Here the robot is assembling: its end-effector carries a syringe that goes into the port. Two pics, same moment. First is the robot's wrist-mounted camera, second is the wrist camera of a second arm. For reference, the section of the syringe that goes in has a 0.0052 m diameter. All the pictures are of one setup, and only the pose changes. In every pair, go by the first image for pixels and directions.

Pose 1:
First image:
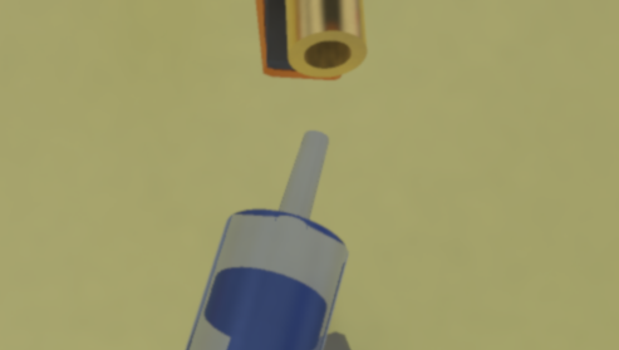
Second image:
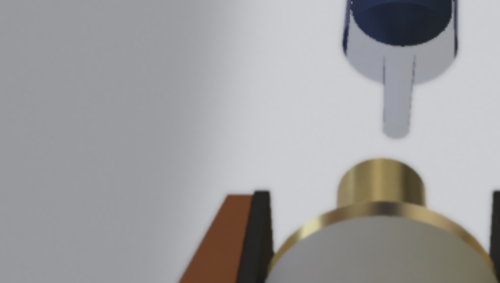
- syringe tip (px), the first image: x=316, y=137
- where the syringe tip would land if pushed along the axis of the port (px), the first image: x=312, y=62
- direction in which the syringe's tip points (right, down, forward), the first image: [0.29, -0.89, 0.34]

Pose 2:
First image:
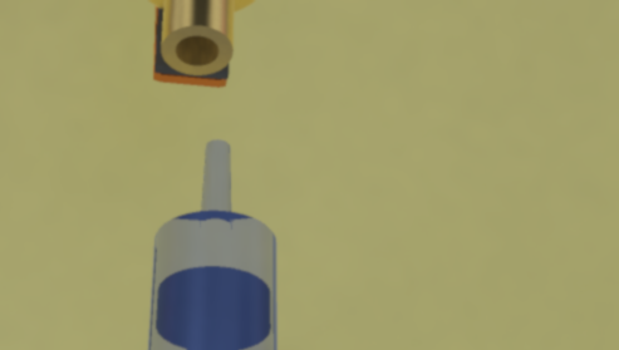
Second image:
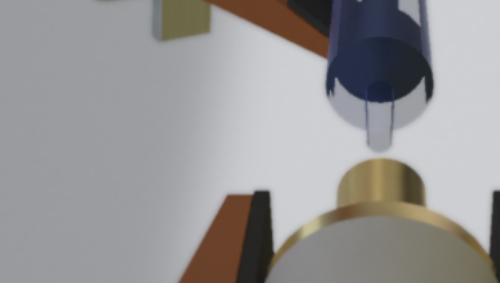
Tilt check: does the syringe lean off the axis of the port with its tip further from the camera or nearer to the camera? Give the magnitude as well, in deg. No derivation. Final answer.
0°
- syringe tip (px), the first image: x=217, y=146
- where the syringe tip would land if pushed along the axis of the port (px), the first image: x=220, y=52
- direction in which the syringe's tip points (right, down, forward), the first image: [0.04, -0.88, 0.47]

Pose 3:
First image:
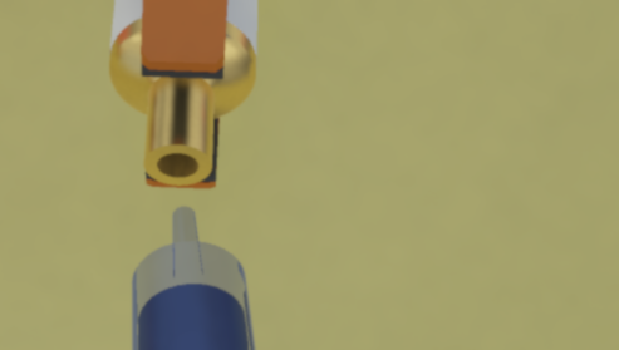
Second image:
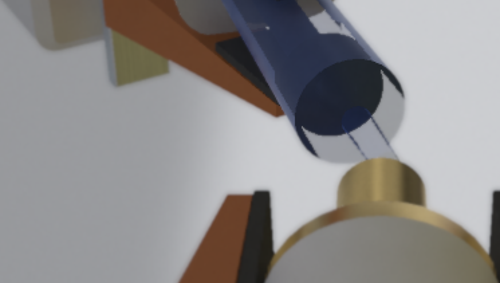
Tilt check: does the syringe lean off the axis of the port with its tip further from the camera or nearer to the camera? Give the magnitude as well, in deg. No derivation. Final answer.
further, 18°
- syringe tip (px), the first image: x=183, y=215
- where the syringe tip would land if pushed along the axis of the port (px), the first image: x=186, y=168
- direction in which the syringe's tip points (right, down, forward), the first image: [-0.04, -0.68, 0.73]

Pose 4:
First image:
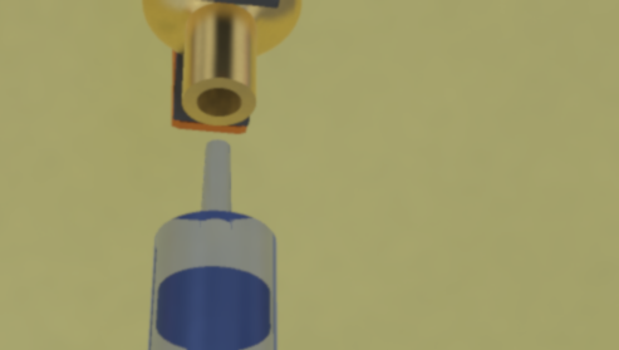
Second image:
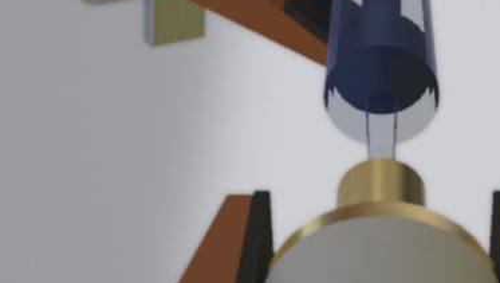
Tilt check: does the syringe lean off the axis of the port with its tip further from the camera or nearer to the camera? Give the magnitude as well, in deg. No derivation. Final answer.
0°
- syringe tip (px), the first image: x=217, y=146
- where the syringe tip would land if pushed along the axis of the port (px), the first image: x=219, y=102
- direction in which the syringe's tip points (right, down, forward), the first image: [0.04, -0.88, 0.47]
